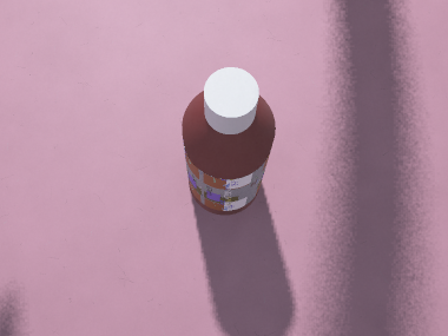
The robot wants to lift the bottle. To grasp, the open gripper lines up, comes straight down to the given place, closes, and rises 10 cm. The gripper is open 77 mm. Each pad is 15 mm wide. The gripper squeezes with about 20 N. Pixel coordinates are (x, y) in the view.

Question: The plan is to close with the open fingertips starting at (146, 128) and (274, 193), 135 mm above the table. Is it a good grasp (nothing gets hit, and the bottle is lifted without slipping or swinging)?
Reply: No.
